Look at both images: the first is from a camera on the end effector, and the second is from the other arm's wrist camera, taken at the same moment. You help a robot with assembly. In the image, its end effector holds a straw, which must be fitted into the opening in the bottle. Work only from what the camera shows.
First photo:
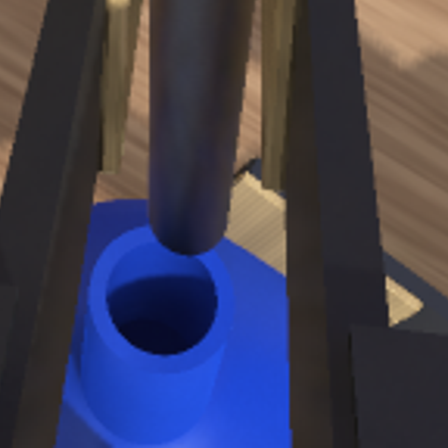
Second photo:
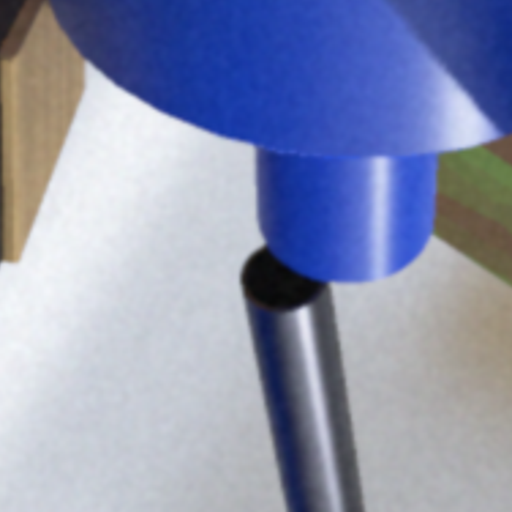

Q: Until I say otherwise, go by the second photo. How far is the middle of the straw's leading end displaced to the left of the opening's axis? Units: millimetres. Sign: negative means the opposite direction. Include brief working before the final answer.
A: Leading end at (284, 275), opening at (344, 212)
Gap along the axis ≈ 12.0 mm
Pushed straight in, it lands at (282, 202)
Its miss has a component of 61.8 px left
Scale that way ≈ 8.93 px/mm
Offset = 61.8 / 8.93 = 6.9 mm
Answer: 6.9
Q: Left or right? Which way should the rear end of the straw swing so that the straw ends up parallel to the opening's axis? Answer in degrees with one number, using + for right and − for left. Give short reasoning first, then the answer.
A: Leading end at (284, 275)
30 mm back along its center line: (311, 431)
If it were straight, that would be at (287, 434)
The difference has a component of 23.9 px right
At about 7.81 px/mm, that's 23.9 / 7.81 = 3.1 mm
Its rear end leans asin(3.1 / 30) = 6° that way, so its leading end points left
Answer: -6
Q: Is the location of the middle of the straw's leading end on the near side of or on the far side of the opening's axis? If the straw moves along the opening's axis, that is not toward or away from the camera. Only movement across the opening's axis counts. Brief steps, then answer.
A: The second photo: leading end at (284, 275), opening at (344, 212)
The first photo: leading end at (188, 214), opening at (161, 297)
Let g be the gap along the axis, d the offset away from the second photo's camera, and s the offset to the right in the second photo
s ≈ -6.9 mm
In the second photo it looks 7.4 mm out along the axis: 0.67 g - 0.74 d - 0.02 s = 7.4
In the first photo it looks 1.3 mm across the axis (right is positive): -0.94 d - 0.34 s = 1.3
Solving: g = 12.1 mm, d = 1.1 mm
Answer: far side
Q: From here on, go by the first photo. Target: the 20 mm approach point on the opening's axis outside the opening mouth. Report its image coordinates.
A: (173, 239)
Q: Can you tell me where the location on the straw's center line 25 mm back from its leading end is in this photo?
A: (192, 146)
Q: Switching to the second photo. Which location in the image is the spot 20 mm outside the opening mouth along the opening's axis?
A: (343, 330)
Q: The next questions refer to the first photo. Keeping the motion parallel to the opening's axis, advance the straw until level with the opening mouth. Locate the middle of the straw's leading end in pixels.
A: (180, 250)
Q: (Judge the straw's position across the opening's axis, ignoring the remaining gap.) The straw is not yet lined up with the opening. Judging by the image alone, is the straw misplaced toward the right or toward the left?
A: Toward the right
